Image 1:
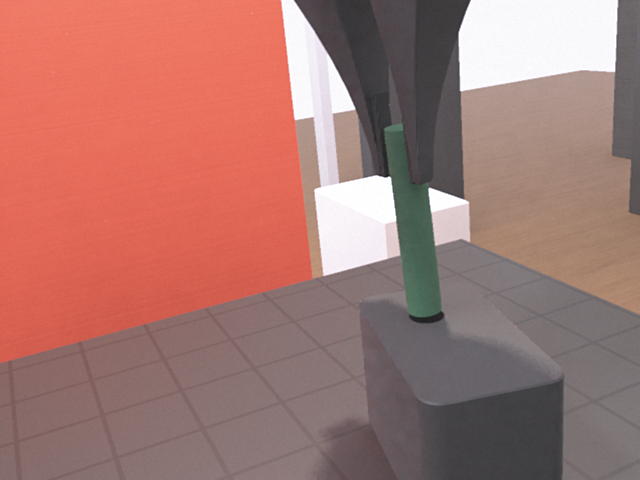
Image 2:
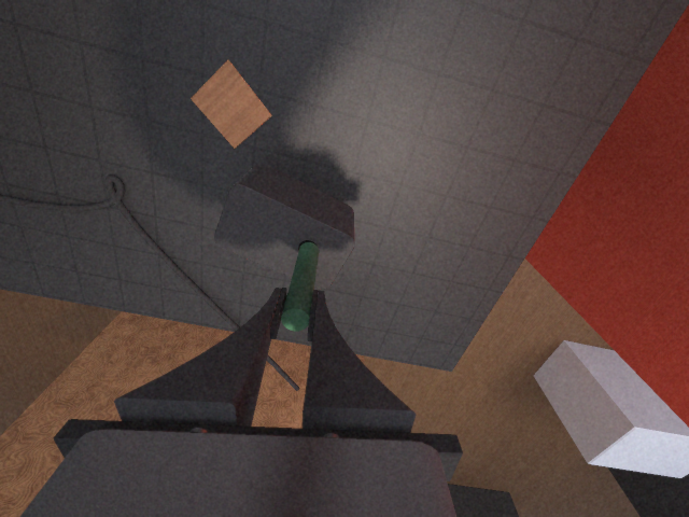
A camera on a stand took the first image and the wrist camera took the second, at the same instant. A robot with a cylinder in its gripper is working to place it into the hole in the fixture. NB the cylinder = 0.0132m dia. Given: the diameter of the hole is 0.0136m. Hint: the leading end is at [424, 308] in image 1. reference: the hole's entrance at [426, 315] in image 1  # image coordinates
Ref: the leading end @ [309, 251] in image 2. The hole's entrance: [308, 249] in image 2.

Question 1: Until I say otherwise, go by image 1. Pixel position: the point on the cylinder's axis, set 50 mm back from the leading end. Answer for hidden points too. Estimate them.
[409, 184]
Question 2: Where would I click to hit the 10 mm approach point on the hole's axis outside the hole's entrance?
[425, 291]
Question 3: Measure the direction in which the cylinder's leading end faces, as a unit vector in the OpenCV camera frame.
[0.16, 0.93, 0.33]
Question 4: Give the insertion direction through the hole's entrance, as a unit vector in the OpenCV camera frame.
[0.10, 0.94, 0.32]
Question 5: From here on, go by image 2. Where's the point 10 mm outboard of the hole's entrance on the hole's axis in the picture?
[306, 256]
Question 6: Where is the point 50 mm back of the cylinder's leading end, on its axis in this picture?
[300, 293]
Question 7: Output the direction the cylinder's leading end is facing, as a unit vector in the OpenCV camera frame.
[-0.01, -0.47, 0.88]
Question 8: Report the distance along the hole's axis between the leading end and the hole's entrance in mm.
2.5 mm
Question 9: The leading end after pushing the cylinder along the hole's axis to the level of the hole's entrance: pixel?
[309, 249]
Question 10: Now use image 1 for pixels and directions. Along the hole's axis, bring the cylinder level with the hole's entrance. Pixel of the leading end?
[425, 314]
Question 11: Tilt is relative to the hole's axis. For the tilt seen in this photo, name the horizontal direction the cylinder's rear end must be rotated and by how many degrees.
Right, 3°
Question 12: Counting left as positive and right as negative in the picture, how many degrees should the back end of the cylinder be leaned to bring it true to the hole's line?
-3°
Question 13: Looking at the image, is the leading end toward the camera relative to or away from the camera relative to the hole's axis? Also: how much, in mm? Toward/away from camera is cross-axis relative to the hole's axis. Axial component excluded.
Away, 0.8 mm
